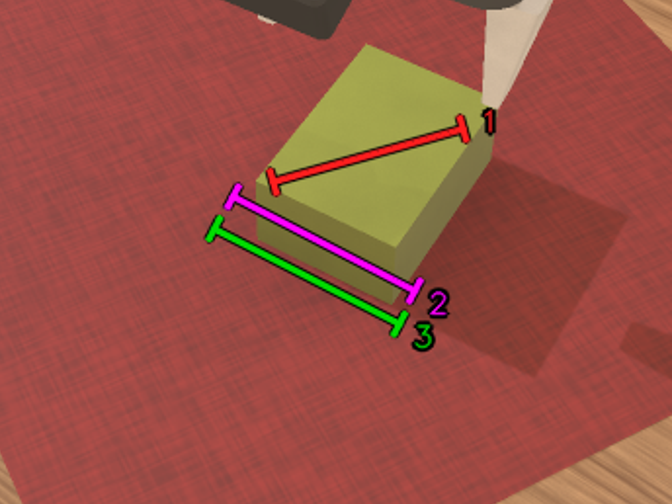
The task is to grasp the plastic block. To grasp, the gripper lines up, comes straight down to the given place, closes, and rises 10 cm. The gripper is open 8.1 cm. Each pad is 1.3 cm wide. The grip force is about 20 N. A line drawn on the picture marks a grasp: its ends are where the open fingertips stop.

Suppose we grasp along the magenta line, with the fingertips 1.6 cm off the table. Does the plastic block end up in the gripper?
Yes
